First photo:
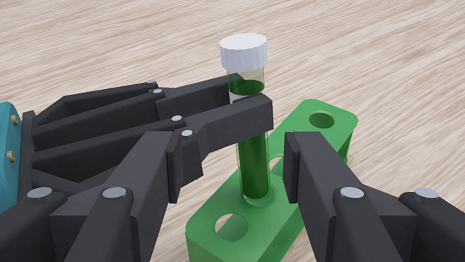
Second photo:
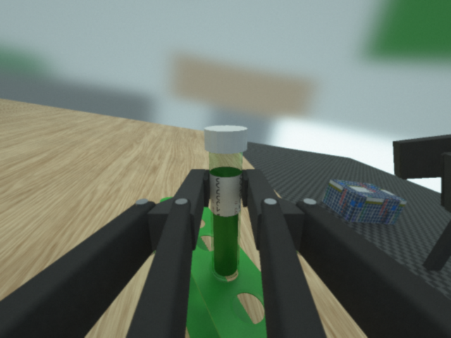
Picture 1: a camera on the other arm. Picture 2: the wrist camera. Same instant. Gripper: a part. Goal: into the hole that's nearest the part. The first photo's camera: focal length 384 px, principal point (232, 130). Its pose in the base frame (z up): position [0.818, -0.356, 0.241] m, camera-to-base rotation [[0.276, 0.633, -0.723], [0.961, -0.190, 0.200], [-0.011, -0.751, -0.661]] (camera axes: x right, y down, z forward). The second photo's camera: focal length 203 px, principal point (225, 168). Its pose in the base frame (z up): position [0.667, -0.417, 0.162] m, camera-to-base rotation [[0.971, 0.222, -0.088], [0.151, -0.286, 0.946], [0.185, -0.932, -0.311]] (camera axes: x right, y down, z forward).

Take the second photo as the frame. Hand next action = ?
Tilt the part's rear end 10.4 degrees right and 2.5 degrees away from the camera, pivoting on its leading end. Move the part 0.2 cm away from the camera. Then slide it straight in.
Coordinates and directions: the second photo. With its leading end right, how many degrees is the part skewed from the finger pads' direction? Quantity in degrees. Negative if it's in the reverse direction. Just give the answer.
0.0
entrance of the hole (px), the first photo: (259, 193)
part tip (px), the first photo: (255, 192)
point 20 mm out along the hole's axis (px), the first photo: (260, 172)
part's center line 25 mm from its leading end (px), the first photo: (253, 160)
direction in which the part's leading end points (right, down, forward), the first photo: [0.10, 0.84, 0.53]
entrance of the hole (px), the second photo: (225, 268)
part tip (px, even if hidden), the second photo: (225, 268)
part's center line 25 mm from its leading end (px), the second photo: (225, 239)
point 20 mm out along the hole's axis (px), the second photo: (230, 246)
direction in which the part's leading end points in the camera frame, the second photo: [0.00, 0.95, 0.33]
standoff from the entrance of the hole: 0.2 cm
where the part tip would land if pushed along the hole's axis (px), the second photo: (225, 271)
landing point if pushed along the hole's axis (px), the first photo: (255, 194)
